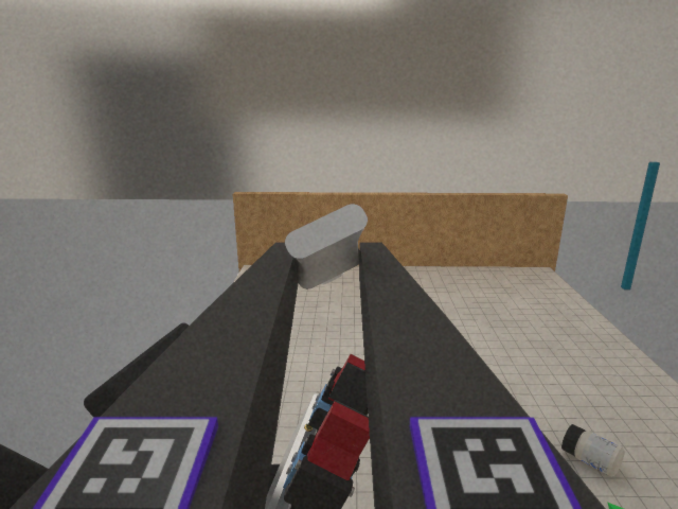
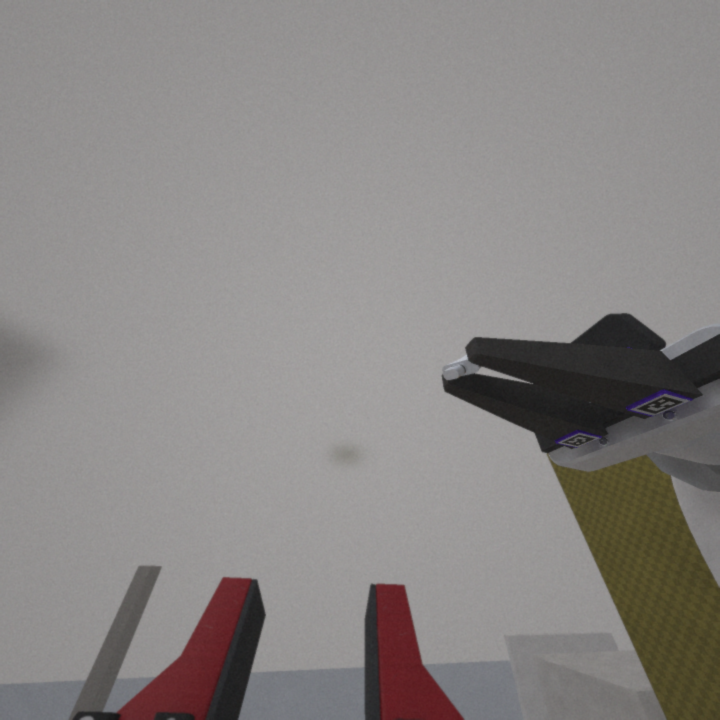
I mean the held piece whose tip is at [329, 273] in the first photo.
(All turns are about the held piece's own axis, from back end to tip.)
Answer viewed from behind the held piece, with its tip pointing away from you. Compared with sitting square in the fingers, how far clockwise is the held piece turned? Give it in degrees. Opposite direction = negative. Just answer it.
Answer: -28

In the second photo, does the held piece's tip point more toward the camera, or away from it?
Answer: toward
